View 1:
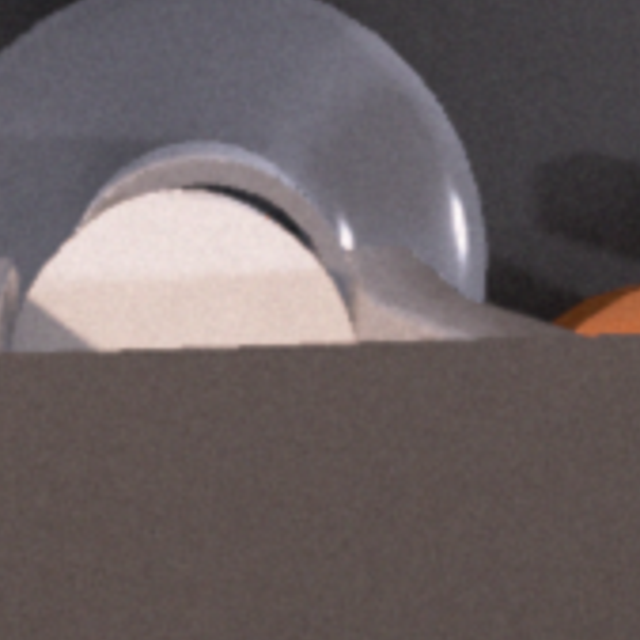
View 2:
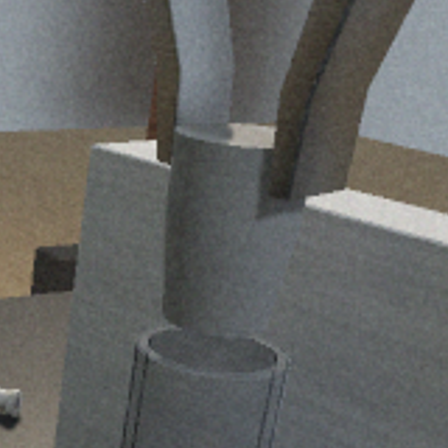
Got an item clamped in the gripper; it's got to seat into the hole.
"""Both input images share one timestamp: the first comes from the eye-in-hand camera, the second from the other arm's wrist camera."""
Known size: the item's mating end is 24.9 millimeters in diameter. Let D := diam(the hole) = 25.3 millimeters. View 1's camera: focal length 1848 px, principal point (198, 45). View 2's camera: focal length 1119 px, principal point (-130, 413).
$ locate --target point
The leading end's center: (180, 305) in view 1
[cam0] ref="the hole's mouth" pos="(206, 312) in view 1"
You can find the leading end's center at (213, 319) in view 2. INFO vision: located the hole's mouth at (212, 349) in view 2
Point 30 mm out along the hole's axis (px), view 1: (212, 363)
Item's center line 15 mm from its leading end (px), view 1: (181, 329)
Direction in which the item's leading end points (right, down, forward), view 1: [-0.02, 0.00, 1.00]
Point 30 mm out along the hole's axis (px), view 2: (238, 201)
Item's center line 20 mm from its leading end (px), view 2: (230, 222)
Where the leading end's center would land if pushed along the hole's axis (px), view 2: (209, 344)
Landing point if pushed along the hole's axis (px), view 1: (180, 298)
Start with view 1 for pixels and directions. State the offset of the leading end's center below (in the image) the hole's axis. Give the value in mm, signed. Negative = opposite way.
-1.4
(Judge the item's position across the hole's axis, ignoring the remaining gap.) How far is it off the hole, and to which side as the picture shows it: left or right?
2.5 mm to the left
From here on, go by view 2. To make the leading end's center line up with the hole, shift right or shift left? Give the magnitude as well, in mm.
Right, 0.7 mm
